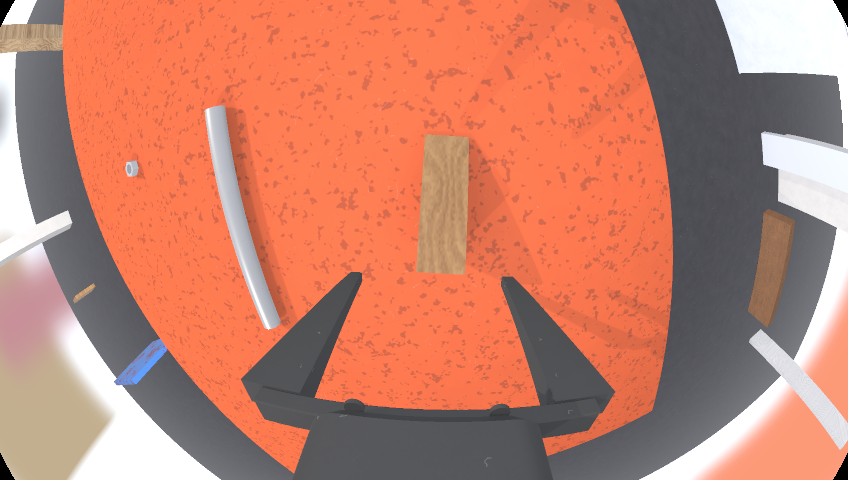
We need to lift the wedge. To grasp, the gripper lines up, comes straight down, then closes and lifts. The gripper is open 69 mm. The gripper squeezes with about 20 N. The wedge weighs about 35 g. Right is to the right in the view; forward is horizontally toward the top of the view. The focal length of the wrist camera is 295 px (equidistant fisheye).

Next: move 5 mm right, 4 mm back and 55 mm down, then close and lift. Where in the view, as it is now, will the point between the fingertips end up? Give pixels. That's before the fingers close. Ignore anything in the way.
(440, 245)

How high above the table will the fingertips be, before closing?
23 mm

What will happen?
It's held firmly, and lifts cleanly.
